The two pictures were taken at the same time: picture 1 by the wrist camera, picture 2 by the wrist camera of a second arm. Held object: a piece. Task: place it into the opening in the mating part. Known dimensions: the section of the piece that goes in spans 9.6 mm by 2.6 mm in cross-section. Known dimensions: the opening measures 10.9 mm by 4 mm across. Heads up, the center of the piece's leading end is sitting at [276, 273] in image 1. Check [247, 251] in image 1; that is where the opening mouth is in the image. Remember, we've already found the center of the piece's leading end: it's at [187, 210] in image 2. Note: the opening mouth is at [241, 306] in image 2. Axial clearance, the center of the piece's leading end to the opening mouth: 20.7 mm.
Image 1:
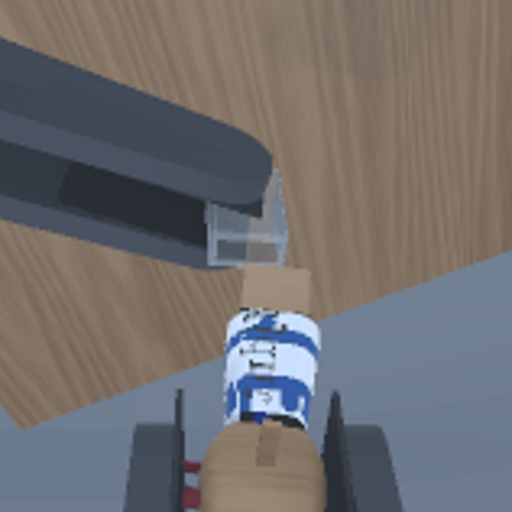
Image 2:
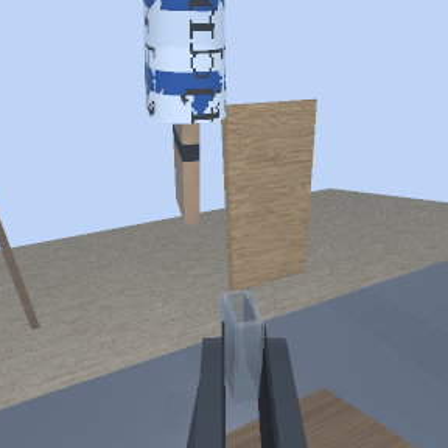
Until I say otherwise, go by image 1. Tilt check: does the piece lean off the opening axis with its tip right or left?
Right
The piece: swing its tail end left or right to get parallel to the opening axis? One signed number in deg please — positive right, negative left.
+7
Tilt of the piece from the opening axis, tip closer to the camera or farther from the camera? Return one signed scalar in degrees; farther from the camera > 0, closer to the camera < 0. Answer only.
-1
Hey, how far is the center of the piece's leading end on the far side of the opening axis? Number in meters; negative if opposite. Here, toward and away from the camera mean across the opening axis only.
-0.0091
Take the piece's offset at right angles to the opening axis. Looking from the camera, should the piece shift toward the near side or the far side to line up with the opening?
Far side
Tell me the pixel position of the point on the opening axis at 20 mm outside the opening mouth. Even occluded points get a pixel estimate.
[254, 323]
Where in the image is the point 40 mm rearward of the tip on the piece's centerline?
[262, 486]
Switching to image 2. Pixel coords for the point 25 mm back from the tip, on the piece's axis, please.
[183, 19]
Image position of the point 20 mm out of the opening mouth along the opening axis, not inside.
[243, 212]
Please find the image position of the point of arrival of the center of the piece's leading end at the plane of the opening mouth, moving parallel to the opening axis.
[195, 307]
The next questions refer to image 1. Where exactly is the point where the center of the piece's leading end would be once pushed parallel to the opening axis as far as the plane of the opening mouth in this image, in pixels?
[267, 199]
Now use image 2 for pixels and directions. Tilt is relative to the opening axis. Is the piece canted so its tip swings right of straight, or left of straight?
Left
